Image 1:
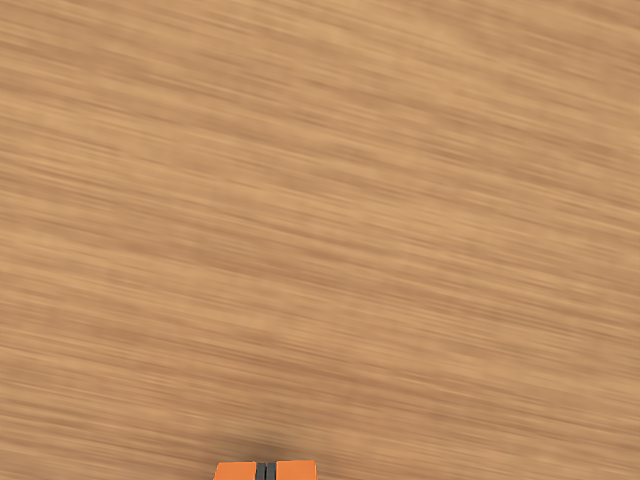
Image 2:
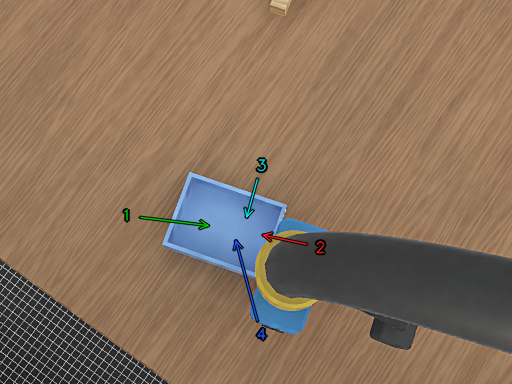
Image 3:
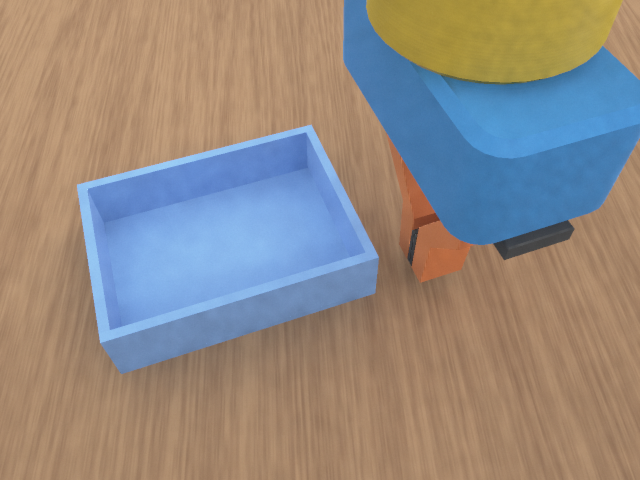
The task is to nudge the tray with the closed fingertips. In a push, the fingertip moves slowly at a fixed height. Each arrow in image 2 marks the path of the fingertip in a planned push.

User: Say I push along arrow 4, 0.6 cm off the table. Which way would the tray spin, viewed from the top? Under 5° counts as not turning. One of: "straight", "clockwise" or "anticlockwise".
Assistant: anticlockwise
